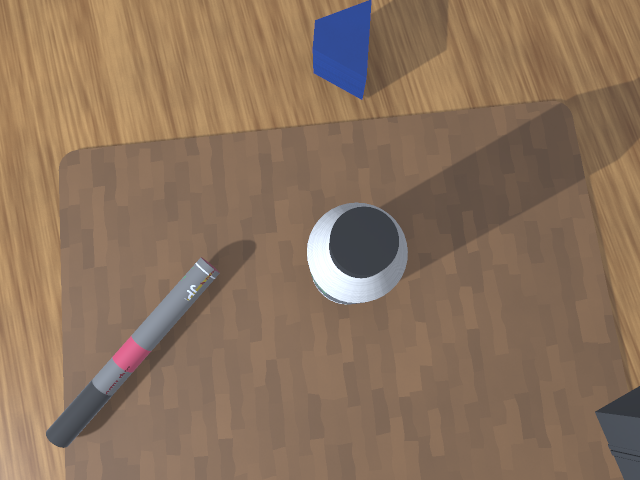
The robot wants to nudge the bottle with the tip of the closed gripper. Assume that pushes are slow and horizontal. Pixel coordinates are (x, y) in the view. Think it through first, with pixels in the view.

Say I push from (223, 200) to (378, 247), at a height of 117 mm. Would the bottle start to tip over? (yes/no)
Center of mass: (352, 259)
The push is 117 mm up, and the edge of the base is 24 mm past the center of mass.
Tipping takes table friction over about 0.2, and most tables have more.
Answer: yes
